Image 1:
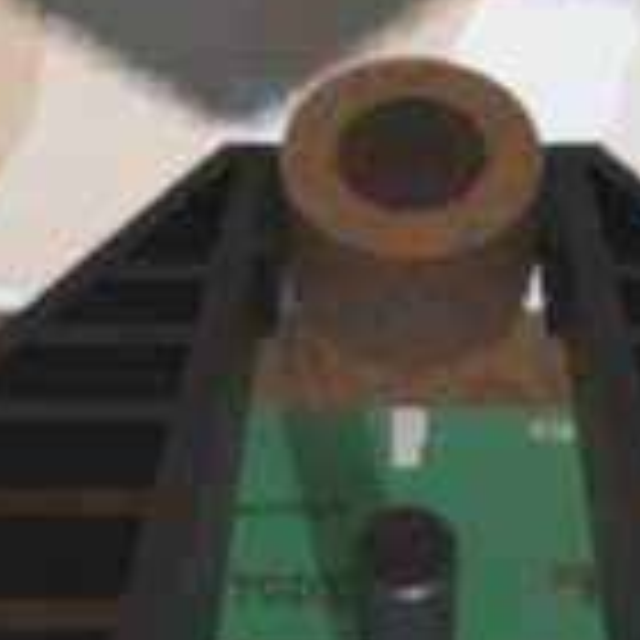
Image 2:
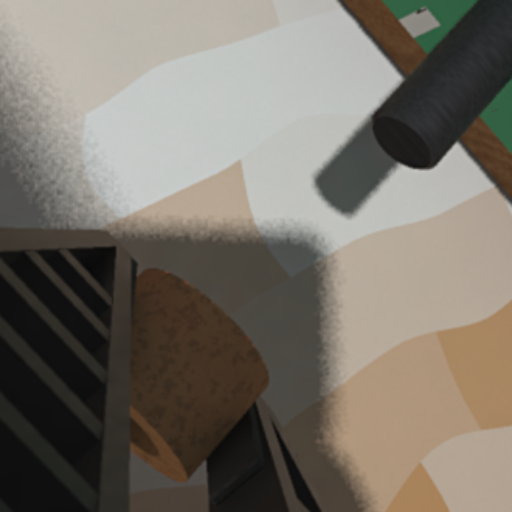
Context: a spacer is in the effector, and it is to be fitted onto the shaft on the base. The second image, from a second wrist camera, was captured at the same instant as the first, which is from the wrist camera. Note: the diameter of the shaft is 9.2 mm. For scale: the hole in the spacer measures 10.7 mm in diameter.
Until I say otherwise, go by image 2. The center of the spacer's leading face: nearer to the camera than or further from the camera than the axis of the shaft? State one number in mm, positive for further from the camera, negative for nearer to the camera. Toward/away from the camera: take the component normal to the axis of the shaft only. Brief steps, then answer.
Image 2: leading end at [204, 328], shaft at [401, 143]
Image 1: leading end at [411, 270], shaft at [405, 547]
Let g be the gap along the axis, d the offset away from image 2's camera, and s the offset to the right in image 2
s ≈ -2.5 mm
In image 2 it looks 29.1 mm out along the axis: 0.86 g + 0.51 d + 0.01 s = 29.1
In image 1 it looks 20.7 mm out along the axis: 0.48 g + 0.84 d - 0.24 s = 20.7
Solving: g = 29.8 mm, d = 6.9 mm
=> 6.9

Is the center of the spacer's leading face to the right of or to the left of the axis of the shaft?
left
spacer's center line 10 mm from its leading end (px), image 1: [411, 186]
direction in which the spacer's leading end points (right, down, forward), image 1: [0.00, 0.62, 0.79]
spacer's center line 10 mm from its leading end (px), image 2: [143, 394]
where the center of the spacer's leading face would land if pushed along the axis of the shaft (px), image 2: [365, 151]
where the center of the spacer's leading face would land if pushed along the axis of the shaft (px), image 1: [411, 474]
